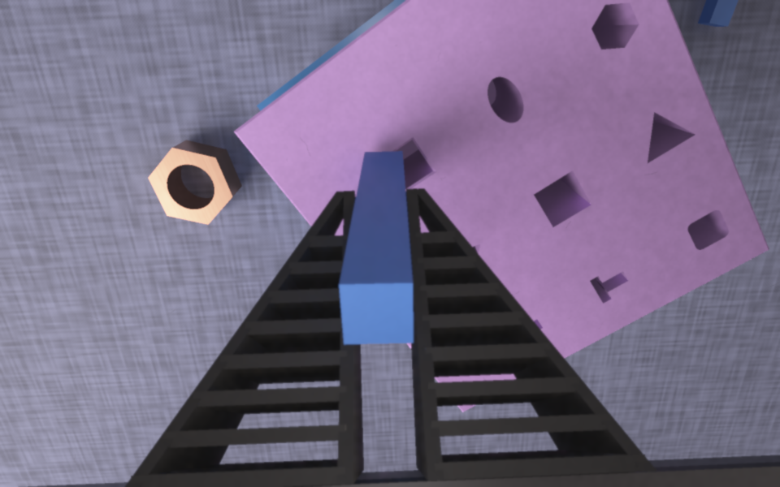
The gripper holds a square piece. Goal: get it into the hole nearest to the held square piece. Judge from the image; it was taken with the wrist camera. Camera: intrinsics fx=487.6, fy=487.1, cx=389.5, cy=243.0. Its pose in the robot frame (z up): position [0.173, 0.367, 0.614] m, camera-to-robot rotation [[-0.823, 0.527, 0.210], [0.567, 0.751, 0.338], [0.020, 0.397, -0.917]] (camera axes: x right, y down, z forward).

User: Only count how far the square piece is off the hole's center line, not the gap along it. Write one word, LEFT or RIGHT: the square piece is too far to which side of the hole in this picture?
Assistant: LEFT
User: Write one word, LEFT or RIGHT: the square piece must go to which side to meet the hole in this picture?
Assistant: RIGHT
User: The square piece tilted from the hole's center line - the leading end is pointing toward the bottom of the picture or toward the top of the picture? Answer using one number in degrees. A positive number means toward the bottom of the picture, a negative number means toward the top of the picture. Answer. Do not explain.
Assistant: -2.1
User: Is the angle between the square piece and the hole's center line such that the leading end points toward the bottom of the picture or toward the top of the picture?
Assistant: Up
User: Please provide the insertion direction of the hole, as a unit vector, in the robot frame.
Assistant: [0.00, 0.00, -1.00]
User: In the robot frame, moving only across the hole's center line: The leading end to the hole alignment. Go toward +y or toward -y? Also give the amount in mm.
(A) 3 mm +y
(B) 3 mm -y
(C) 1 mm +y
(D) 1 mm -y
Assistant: A
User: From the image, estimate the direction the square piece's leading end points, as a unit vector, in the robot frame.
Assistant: [-0.04, -0.02, -1.00]
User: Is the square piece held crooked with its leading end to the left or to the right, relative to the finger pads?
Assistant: Right
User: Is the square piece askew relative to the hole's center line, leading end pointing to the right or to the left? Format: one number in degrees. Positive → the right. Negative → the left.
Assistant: +1.3
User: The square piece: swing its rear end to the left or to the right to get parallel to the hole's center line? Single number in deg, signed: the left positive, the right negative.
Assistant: -1.3
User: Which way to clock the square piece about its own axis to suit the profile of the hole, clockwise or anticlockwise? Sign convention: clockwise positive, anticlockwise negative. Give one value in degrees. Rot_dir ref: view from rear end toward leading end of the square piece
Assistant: -33.1
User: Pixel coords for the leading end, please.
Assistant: [384, 169]
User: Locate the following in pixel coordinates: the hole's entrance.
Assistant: [406, 166]
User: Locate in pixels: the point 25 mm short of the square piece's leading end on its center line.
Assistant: [382, 211]
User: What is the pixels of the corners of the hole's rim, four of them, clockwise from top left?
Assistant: [379, 162], [412, 140], [433, 171], [401, 192]
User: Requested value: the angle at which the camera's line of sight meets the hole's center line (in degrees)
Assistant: 14.8
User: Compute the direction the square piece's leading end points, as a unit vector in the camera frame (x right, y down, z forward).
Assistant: [0.00, -0.43, 0.90]
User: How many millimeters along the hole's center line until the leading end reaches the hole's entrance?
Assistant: Can't tell exactly from nearly end-on: probably 0 to 7 mm. A look from the side would settle it.
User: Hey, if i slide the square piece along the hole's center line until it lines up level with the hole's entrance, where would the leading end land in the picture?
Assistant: [384, 167]
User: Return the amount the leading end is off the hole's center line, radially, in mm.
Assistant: 5
